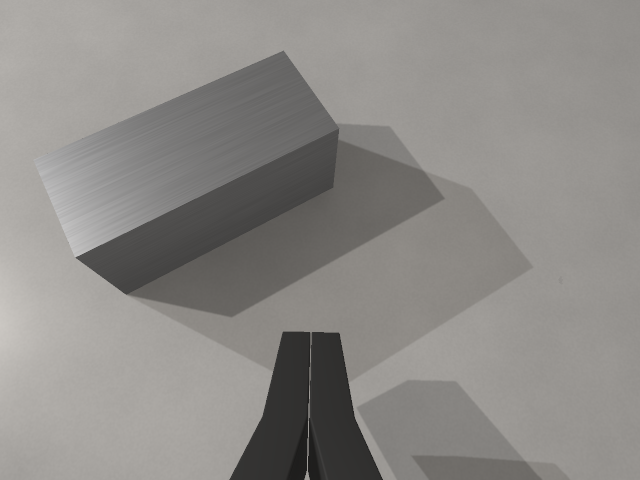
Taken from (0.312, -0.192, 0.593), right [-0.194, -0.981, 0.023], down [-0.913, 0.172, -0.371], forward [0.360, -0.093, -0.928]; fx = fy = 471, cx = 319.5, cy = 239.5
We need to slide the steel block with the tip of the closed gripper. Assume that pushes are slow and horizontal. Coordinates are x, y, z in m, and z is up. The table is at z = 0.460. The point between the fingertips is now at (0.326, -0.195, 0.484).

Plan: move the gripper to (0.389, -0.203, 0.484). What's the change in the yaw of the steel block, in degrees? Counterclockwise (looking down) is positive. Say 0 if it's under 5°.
25

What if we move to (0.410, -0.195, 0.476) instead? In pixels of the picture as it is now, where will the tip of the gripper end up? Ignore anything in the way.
(259, 87)
